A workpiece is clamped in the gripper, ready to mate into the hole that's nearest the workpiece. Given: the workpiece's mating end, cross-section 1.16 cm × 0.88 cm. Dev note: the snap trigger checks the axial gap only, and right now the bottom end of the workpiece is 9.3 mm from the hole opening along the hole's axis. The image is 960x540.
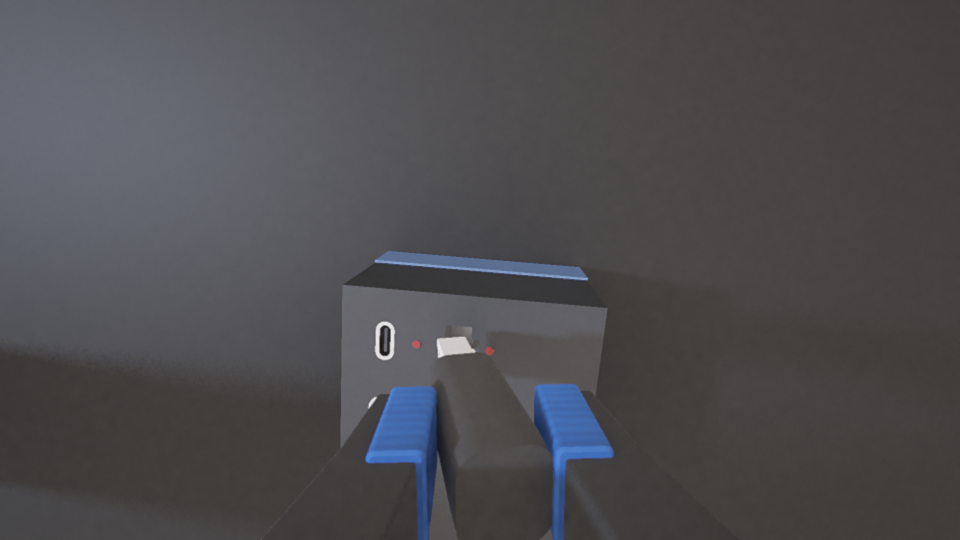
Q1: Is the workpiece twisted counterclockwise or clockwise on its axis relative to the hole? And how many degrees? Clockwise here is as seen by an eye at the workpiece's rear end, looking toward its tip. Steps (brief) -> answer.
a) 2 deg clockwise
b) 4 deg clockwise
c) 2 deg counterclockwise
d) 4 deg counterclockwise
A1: Across its tip, its midline runs from [433, 361] to [469, 358]
Matched to the hole, that would run from [433, 360] to [469, 360]
So it's rolled about 4° counterclockwise
Answer: d
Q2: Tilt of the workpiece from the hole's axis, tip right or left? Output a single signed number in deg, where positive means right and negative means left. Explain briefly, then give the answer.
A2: Tip at [451, 360]
30 mm back along its center line: [477, 424]
If it were straight, that would be at [430, 430]
The difference has a component of 42.9 px right
At about 5.65 px/mm, that's 42.9 / 5.65 = 7.6 mm
Its rear end leans asin(7.6 / 30) = 15° that way, so its tip points left
Answer: -15
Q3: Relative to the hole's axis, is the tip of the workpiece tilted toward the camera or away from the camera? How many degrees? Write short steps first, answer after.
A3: Tip at [451, 360]
30 mm back along its center line: [477, 424]
If it were straight, that would be at [430, 430]
The difference has a component of 15.0 px toward the camera
At about 5.1 px/mm, that's 15.0 / 5.1 = 2.9 mm
Its rear end leans asin(2.9 / 30) = 6° that way, so its tip points away from the camera
Answer: away, 6 deg
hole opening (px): [457, 347]
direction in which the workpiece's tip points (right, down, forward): [-0.22, -0.17, 0.96]
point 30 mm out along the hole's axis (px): [440, 406]
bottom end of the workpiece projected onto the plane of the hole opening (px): [455, 345]
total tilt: 16 deg
